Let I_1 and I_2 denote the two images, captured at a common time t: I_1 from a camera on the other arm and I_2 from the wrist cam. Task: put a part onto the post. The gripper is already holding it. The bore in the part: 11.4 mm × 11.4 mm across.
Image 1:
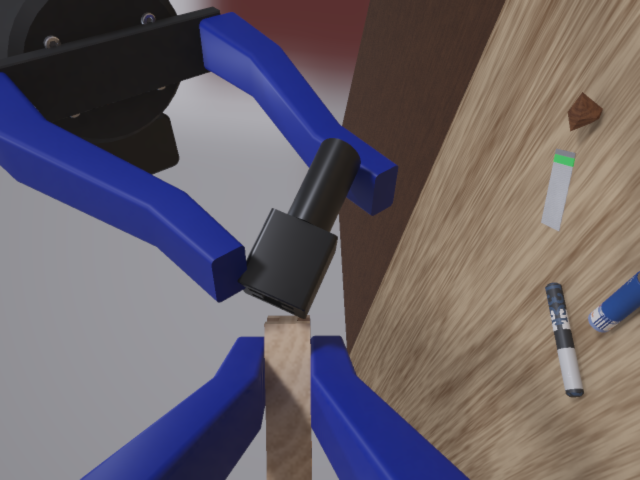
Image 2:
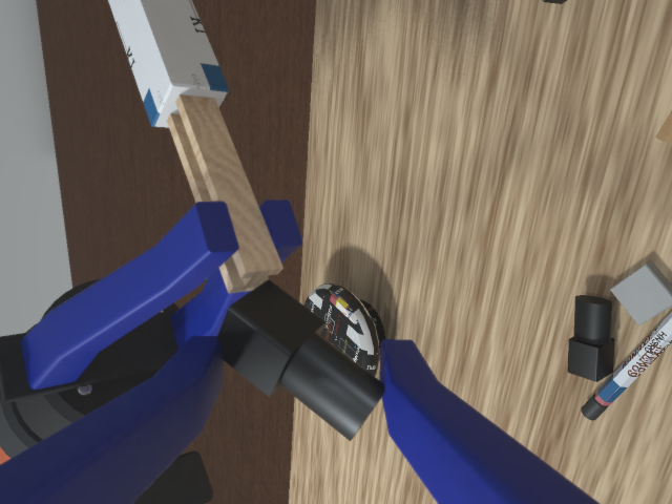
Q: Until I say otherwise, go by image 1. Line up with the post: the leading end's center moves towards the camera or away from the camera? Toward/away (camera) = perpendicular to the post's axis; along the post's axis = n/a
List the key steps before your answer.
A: Image 1: leading end at (272, 301), post at (288, 319)
Image 2: leading end at (240, 314), post at (255, 280)
Let g be the gap along the axis, d the offset away from image 1's camera, and s the offset to the right in image 1
s ≈ -3.8 mm
In image 1 it looks 4.3 mm out along the axis: 0.98 g + 0.19 d = 4.3
In image 2 it looks -6.6 mm across the axis (right is positive): 0.51 d + 0.86 s = -6.6
Solving: g = 5.7 mm, d = -6.5 mm
=> away
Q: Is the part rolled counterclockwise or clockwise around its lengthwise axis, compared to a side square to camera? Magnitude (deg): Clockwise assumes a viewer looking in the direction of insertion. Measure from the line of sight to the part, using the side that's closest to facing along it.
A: clockwise, 7°
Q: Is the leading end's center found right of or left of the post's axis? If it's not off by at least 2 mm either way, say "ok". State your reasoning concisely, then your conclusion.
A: Leading end at (272, 301), post at (288, 319)
Gap along the axis ≈ 5.7 mm
Pushed straight on, it lands at (272, 325)
Its miss has a component of 15.7 px left
Scale that way ≈ 4.1 px/mm
Offset = 15.7 / 4.1 = 3.8 mm
=> left
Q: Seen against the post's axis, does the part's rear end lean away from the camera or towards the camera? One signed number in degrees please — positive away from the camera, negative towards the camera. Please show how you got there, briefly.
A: If it were straight, the part would be seen about 81° from end-on
It's seen about 96° from end-on
Its rear end leans 96 - 81 = 15° away from the camera, so its leading end points towards the camera
=> 15
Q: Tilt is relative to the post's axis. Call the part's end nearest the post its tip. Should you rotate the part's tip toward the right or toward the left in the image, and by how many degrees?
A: Toward the right, 26°
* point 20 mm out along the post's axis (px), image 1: (287, 239)
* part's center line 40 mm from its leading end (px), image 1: (338, 159)
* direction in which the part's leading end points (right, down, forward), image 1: [-0.41, 0.88, -0.24]
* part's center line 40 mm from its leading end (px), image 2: (366, 412)
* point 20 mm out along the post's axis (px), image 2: (283, 352)
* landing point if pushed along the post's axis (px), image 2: (233, 294)
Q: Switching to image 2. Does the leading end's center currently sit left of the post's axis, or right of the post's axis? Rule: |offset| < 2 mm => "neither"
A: left
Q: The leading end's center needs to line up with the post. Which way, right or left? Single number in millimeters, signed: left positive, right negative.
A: -6.5
